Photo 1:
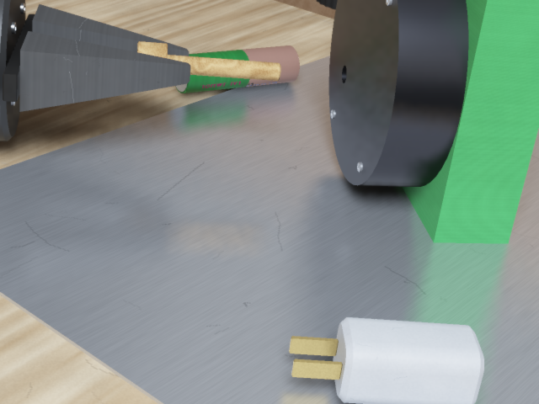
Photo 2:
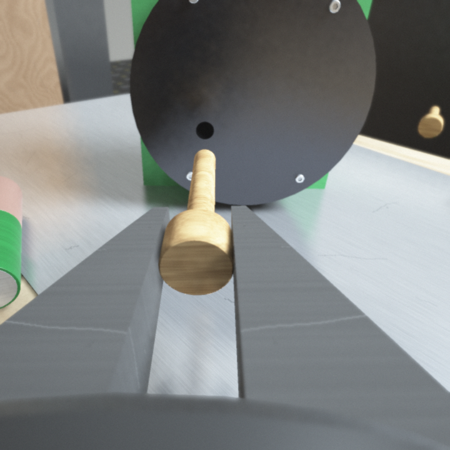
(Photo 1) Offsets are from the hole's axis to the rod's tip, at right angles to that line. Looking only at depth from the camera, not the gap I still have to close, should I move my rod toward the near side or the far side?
Toward the near side.

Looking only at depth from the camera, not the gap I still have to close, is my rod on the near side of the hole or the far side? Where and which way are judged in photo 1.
It's on the far side.

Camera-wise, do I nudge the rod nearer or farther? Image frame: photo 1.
nearer

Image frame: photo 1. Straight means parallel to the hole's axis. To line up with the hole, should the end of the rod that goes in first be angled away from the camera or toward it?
away
